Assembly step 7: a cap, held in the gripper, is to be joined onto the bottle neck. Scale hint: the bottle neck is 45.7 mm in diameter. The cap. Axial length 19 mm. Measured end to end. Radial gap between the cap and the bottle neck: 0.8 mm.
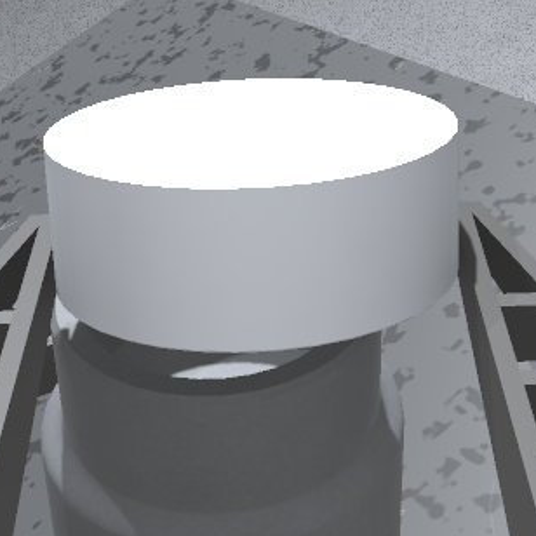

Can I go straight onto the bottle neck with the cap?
Not yet. Swing the cap's rear end 15° nearer to the camera, pivoting on its leading end. Shift the cap 6 mm to the left and 8 mm further from the camera. Then guide it straight on.

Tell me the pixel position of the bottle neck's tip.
(216, 288)

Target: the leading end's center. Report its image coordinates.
(258, 268)

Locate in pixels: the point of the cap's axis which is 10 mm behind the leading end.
(255, 194)

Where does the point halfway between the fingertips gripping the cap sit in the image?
(257, 223)

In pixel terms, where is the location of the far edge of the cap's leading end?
(253, 205)

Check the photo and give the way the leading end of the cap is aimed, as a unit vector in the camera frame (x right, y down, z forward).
[0.03, 0.97, 0.26]

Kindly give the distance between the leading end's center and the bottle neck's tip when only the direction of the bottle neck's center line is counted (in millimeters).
9

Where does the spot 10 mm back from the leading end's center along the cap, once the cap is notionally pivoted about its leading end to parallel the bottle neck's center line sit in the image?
(256, 203)

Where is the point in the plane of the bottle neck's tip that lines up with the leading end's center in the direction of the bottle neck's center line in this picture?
(260, 322)

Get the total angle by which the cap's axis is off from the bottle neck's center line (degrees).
15
